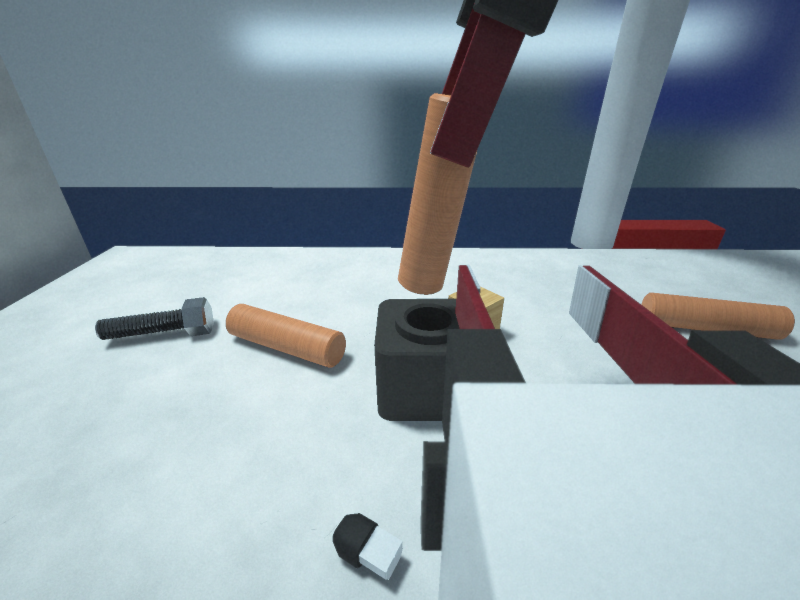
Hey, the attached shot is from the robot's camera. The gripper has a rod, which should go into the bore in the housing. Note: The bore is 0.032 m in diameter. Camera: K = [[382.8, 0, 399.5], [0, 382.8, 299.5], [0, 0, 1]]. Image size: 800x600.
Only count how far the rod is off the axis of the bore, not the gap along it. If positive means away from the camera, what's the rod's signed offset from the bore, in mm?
+3.1 mm
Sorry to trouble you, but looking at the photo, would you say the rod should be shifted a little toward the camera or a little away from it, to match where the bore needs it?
toward
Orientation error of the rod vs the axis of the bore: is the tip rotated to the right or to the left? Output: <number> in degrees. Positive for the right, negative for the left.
-10
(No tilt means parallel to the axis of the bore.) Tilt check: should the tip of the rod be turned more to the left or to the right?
right
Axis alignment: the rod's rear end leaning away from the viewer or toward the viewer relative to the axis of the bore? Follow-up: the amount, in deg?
0 deg
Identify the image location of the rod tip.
x=419, y=284
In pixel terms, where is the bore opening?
x=429, y=316
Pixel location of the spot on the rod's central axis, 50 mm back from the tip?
x=434, y=213
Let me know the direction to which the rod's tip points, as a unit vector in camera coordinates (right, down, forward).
[-0.16, 0.84, 0.51]
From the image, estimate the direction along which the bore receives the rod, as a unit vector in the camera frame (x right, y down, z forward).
[0.01, 0.86, 0.50]
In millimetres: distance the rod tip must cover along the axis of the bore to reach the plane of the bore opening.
23.6 mm
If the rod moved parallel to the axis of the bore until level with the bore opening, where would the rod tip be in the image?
x=419, y=313
